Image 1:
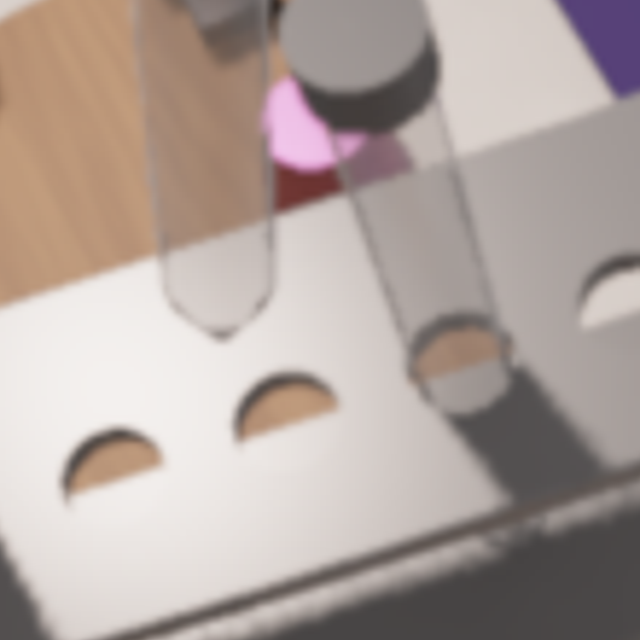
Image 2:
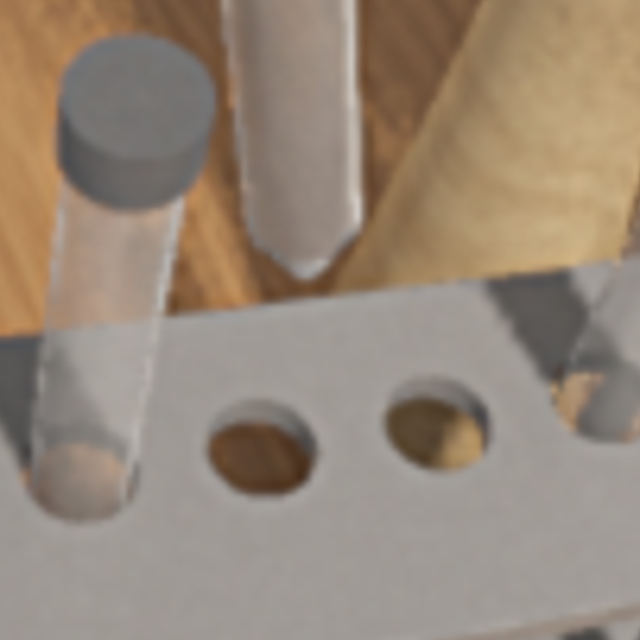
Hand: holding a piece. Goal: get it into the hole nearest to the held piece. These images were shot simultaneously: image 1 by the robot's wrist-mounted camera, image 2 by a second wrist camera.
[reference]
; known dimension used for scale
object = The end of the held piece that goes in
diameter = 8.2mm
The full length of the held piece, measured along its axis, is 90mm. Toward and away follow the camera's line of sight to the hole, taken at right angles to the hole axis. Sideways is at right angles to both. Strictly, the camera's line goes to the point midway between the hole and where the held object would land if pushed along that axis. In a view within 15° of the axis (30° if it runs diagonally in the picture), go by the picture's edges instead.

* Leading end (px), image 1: [222, 331]
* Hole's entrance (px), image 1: [286, 419]
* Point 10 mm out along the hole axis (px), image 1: [260, 368]
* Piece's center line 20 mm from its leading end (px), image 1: [211, 179]
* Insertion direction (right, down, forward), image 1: [0.19, 0.56, 0.81]
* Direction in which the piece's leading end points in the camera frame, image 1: [0.00, 0.62, 0.79]
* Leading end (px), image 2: [306, 266]
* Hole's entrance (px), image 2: [262, 448]
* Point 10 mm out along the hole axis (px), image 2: [279, 387]
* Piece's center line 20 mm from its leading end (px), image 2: [295, 116]
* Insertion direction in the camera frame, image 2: [-0.19, 0.66, 0.73]
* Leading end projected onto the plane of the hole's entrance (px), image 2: [264, 416]
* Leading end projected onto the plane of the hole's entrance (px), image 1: [284, 453]
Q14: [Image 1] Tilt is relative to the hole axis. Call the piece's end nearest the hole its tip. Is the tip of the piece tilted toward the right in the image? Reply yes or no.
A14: no
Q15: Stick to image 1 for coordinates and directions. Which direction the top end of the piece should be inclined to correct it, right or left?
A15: It should be inclined to the left.
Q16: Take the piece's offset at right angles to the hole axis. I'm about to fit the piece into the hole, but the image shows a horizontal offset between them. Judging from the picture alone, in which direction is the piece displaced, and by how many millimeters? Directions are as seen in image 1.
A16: Left, 1.4 mm.
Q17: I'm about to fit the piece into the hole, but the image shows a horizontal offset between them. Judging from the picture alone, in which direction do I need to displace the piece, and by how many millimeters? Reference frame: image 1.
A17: Right, 1.4 mm.
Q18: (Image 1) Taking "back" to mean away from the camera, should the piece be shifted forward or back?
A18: back
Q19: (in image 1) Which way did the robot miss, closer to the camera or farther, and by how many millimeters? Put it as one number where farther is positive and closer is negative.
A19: -2.7 mm
